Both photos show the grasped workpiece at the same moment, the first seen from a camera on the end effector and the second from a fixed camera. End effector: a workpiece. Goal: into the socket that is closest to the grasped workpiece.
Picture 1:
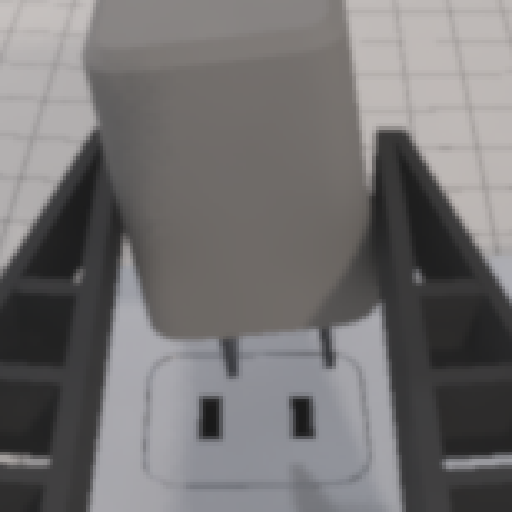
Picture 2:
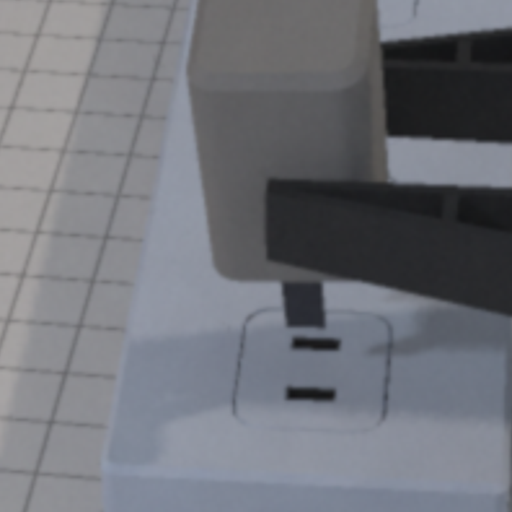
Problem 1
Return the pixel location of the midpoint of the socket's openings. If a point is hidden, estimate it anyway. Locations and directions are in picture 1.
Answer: (256, 417)

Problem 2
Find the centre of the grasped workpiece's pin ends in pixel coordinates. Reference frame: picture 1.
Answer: (281, 358)

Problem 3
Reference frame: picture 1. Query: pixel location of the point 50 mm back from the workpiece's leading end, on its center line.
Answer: (225, 52)

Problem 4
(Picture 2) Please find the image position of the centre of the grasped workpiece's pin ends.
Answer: (309, 297)

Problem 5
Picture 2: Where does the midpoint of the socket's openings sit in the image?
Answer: (313, 368)

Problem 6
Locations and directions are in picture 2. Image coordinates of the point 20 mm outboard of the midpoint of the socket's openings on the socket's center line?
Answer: (314, 271)

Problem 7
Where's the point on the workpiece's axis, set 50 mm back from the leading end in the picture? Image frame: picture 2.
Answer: (285, 60)

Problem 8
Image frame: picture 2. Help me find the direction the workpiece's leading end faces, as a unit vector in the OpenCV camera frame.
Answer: [0.12, 0.62, 0.77]

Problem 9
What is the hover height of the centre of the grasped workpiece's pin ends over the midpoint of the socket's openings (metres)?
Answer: 0.0122 m

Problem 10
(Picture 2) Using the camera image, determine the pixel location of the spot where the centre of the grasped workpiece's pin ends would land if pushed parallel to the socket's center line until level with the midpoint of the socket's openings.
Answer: (309, 355)

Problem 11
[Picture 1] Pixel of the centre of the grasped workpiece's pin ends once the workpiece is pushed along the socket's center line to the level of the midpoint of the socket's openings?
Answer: (279, 412)

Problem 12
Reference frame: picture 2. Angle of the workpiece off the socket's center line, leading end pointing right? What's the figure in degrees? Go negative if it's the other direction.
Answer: 4

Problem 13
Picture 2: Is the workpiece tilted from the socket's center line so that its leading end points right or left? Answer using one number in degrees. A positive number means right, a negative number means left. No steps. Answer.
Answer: 4

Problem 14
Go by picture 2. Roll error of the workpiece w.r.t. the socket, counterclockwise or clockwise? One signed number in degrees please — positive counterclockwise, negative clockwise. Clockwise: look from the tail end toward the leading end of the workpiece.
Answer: -1

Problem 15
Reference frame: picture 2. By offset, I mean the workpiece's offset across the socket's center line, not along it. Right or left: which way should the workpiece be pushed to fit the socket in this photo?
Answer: It should be pushed to the right.

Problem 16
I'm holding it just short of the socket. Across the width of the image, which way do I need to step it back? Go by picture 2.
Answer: To the right.

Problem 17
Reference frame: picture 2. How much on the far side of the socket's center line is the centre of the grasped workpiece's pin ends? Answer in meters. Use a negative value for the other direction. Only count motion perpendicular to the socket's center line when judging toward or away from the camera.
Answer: 0.0033

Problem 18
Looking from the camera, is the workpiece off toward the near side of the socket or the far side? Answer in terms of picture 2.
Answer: Far side

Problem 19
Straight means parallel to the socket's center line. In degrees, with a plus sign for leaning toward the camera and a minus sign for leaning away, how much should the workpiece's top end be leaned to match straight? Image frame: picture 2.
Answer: -8°

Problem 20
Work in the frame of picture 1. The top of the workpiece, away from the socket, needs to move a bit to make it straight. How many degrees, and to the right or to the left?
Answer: 8° to the right

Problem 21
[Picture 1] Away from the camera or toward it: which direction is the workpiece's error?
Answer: Away from the camera.
